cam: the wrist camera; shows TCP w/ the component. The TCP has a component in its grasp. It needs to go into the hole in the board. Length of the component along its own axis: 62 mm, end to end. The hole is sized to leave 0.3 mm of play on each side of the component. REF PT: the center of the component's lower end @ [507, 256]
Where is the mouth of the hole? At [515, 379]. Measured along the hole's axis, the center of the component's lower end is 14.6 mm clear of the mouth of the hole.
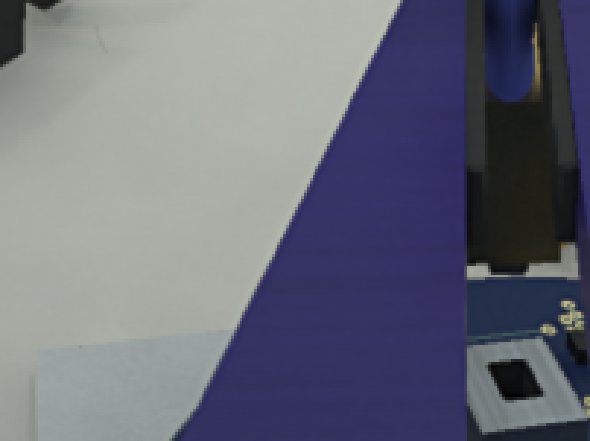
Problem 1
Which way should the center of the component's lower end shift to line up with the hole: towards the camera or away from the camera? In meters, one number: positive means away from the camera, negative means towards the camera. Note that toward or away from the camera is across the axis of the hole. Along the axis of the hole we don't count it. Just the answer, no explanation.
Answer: -0.0009
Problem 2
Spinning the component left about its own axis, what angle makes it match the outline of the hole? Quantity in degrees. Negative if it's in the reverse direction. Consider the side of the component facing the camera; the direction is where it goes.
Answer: -17
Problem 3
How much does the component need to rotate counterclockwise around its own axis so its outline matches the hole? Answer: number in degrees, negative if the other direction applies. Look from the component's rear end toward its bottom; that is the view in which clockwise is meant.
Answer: 17
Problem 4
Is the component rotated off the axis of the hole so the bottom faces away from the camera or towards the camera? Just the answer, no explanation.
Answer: away
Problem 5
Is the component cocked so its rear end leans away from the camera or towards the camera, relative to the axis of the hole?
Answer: towards
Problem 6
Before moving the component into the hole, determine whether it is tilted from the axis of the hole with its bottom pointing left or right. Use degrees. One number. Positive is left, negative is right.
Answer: -6
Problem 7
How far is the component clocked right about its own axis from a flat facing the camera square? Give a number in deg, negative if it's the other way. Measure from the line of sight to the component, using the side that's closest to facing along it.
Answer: 2
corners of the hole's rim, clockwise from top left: [484, 363], [525, 358], [546, 396], [504, 402]
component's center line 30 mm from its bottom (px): [508, 27]
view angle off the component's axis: 47 degrees
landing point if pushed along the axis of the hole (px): [491, 371]
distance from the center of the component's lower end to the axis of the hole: 0.0028 m
